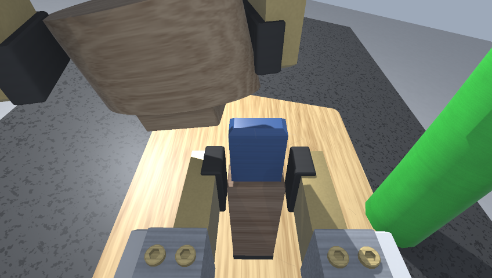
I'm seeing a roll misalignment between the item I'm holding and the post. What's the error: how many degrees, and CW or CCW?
7.1° CW
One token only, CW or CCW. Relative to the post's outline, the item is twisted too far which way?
CW
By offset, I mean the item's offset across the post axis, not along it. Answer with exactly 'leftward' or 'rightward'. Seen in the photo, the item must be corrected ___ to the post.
rightward
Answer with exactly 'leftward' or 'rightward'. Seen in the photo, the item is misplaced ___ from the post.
leftward
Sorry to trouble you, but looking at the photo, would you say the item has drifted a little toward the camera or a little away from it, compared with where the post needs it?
away
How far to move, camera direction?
4 mm toward the camera.
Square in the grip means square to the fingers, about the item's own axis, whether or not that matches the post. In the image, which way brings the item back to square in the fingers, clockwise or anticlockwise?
anticlockwise
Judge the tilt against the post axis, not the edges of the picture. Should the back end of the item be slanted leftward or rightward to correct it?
It should be slanted rightward.
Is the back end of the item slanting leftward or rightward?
It slants leftward.
